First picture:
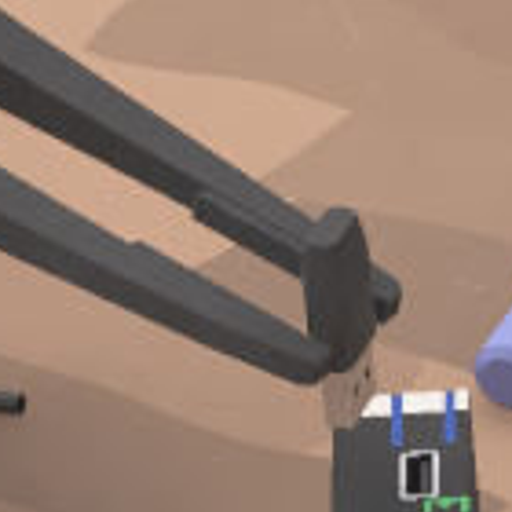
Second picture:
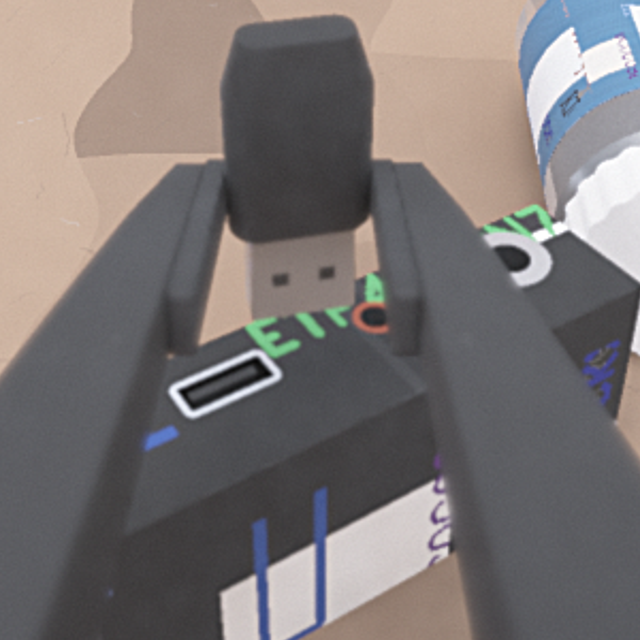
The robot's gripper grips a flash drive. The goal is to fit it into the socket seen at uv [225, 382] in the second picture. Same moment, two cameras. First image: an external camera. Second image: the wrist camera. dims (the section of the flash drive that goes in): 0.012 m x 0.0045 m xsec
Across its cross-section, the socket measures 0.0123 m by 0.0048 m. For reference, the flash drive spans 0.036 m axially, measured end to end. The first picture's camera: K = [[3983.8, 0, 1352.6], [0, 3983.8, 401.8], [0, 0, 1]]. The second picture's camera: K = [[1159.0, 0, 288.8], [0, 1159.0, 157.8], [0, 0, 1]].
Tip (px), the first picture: (352, 409)
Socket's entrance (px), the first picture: (419, 475)
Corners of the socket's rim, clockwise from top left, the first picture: (405, 455), (433, 453), (434, 494), (405, 496)
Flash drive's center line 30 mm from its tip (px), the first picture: (334, 255)
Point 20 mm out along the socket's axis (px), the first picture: (409, 377)
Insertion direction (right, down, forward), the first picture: [-0.04, 0.83, 0.56]
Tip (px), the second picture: (300, 302)
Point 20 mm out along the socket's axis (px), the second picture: (218, 262)
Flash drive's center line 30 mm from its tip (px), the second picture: (297, 79)
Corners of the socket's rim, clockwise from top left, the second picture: (174, 389), (257, 353), (276, 375), (191, 413)
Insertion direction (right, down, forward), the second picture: [0.02, 0.83, 0.56]
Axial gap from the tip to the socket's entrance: 18.1 mm
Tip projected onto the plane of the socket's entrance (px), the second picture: (301, 411)
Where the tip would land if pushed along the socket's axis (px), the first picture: (362, 498)
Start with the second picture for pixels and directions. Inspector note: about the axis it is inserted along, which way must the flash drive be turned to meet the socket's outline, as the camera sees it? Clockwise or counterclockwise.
counterclockwise
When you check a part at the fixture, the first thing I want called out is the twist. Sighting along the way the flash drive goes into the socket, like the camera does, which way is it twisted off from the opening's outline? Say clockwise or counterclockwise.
clockwise
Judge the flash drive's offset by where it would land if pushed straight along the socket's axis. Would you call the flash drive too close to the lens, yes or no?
Yes
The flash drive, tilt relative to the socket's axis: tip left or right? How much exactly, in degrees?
0°
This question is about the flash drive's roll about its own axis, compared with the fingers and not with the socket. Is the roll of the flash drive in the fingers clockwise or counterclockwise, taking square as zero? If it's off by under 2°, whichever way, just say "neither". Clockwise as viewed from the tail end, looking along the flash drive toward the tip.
Counterclockwise
